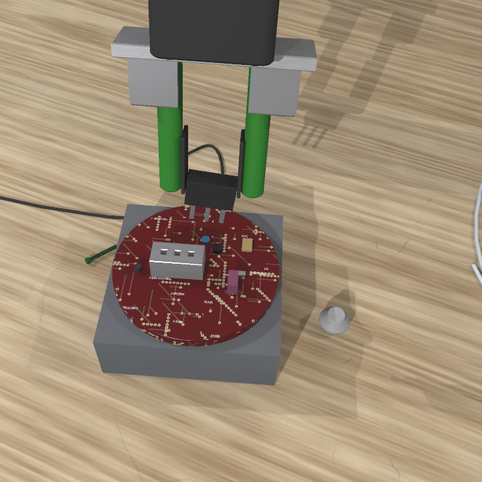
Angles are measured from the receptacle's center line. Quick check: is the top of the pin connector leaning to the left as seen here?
No.

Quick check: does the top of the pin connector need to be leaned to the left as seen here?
Yes.

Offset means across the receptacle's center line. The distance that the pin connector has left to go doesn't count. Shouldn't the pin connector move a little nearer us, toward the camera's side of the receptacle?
No

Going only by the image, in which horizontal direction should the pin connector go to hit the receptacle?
Leftward

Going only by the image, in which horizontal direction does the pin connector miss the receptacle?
Rightward
